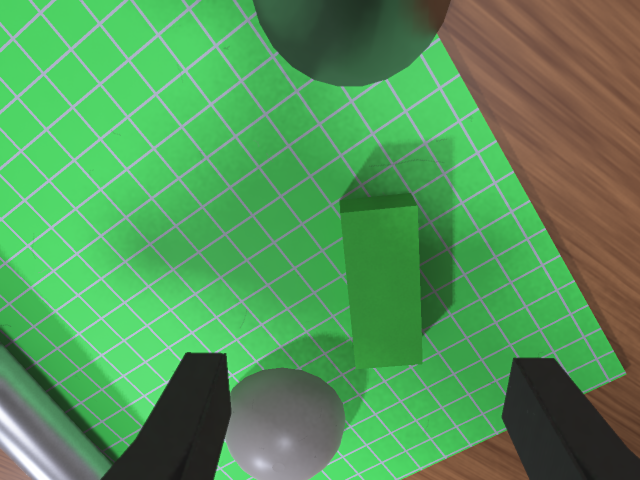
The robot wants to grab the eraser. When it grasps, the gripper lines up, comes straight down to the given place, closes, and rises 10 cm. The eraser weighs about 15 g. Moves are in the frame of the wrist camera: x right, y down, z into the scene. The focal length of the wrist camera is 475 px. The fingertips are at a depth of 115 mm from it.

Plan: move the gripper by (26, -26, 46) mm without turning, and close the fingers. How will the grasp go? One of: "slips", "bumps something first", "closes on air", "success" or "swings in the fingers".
success

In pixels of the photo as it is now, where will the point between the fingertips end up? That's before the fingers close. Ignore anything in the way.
(429, 266)

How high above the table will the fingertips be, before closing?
7 mm

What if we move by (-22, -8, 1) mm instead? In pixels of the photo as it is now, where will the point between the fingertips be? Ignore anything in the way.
(276, 349)

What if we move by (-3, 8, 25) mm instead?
(347, 387)

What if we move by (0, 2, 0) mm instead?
(367, 395)

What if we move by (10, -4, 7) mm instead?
(401, 362)

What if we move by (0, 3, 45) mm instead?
(354, 352)
